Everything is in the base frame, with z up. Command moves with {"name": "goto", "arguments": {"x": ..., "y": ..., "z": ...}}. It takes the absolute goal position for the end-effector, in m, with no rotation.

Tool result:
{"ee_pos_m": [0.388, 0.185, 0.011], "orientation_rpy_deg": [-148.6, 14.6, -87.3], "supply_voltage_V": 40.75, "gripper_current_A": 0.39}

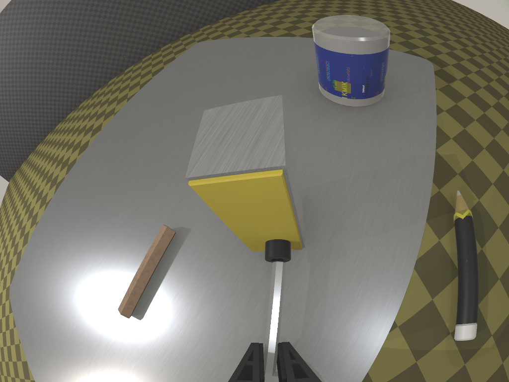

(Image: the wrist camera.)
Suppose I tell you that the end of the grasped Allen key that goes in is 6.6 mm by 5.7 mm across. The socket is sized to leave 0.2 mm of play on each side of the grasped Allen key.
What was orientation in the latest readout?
[-148.6, 14.6, -87.3]

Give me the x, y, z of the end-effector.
[0.388, 0.185, 0.011]
